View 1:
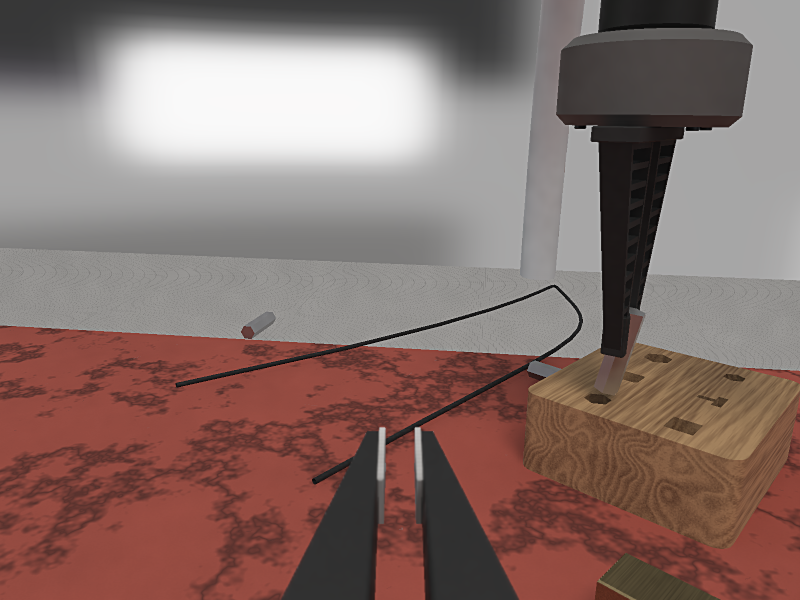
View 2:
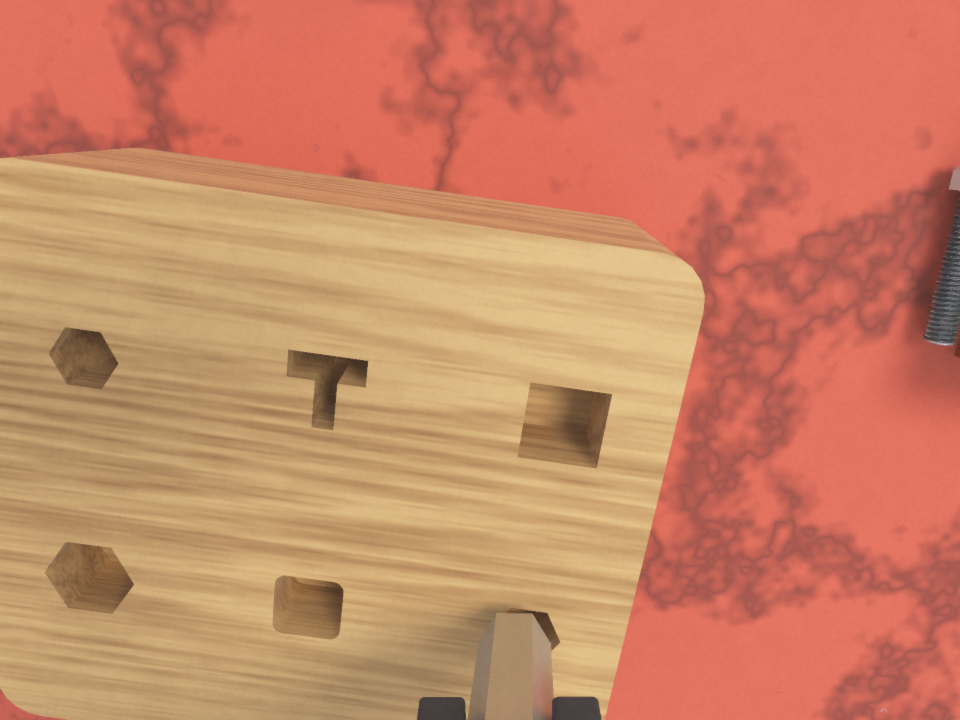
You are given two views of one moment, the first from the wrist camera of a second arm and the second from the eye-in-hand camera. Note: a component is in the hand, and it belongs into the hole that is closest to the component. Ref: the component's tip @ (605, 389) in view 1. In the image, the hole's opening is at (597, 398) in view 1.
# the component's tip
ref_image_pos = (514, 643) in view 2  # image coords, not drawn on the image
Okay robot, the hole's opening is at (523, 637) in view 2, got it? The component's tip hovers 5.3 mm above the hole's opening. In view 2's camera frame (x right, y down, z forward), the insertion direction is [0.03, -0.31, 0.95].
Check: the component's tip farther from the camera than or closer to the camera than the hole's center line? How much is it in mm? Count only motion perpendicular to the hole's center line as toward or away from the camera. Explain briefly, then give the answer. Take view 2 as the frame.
View 2: tip at (514, 643), hole at (523, 637)
View 1: tip at (605, 389), hole at (597, 398)
Let g be the gap along the axis, d the offset away from view 2's camera, and s the offset to the right in view 2
s ≈ -1.6 mm
In view 2 it looks 0.9 mm out along the axis: 0.62 g + 0.79 d + 0.01 s = 0.9
In view 1 it looks 5.2 mm out along the axis: 0.92 g + 0.09 d - 0.39 s = 5.2
Solving: g = 5.3 mm, d = -3.0 mm
So: closer, 3.0 mm
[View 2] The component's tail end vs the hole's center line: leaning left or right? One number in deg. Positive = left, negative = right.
2
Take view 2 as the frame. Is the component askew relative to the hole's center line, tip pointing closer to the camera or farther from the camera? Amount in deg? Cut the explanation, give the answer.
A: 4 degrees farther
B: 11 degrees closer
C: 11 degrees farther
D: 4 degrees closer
C
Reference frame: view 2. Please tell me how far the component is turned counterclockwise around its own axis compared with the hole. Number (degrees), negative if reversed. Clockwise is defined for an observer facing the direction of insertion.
10
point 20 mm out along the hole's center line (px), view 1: (601, 360)
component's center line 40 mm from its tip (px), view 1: (632, 314)
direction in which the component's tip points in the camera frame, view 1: [-0.20, 0.92, 0.34]
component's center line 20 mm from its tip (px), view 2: (511, 712)
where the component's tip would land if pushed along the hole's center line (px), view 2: (514, 623)
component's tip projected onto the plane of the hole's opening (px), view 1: (604, 399)
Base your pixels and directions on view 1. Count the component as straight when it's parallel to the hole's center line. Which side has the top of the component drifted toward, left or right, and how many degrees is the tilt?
Right, 12°
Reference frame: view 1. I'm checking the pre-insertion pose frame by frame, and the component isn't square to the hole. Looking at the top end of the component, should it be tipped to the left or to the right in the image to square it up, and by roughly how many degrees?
To the left, about 12°
